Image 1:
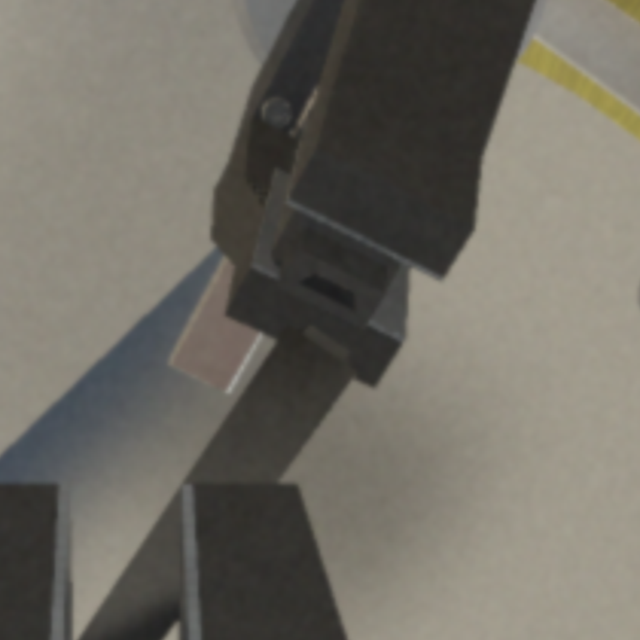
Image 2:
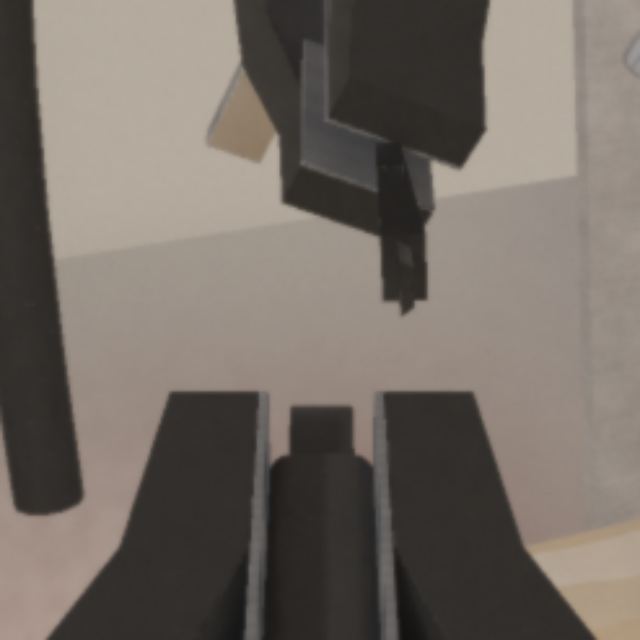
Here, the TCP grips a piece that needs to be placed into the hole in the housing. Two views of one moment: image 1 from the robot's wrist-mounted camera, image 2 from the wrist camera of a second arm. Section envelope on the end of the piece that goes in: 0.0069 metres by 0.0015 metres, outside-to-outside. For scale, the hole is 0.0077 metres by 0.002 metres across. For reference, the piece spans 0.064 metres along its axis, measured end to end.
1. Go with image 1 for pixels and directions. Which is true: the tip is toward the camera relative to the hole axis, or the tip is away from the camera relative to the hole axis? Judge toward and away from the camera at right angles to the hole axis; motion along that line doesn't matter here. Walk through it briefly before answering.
Image 1: tip at [325, 343], hole at [330, 291]
Image 2: tip at [407, 288], hole at [321, 454]
Let g be the gap along the axis, d the offset away from image 1's camera, and s the offset to the right in image 1
s ≈ 0.3 mm
In image 1 it looks 5.1 mm out along the axis: 0.42 g + 0.91 d = 5.1
In image 2 it looks 18.0 mm out along the axis: 0.62 g + 0.27 d + 0.74 s = 18.0
Solving: g = 32.8 mm, d = -9.5 mm
Final answer: toward
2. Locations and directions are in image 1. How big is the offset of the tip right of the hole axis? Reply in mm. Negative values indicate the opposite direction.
+0.3
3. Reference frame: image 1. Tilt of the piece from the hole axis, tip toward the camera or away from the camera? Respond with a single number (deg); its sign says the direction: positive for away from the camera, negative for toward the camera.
+4
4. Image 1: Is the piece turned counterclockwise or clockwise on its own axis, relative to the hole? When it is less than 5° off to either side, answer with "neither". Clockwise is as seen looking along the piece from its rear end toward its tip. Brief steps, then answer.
Across its tip, its midline runs from [298, 324] to [353, 362]
Matched to the hole, that would run from [297, 326] to [354, 361]
So it's rolled about 3° clockwise
Final answer: neither
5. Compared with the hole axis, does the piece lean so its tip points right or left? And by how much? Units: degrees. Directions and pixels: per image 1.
right, 11°
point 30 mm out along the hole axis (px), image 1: [311, 415]
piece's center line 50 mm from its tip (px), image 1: [160, 581]
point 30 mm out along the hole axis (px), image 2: [321, 279]
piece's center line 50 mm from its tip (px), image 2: [388, 164]
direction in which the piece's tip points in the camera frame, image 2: [0.00, 0.42, -0.91]
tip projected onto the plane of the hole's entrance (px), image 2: [424, 481]
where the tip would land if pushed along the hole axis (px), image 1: [345, 214]
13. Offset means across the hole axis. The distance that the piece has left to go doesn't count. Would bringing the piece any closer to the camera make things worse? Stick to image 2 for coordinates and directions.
No
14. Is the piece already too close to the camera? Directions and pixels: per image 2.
No
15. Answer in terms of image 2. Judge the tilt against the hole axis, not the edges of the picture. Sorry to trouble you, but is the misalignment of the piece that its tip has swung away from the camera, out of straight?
No
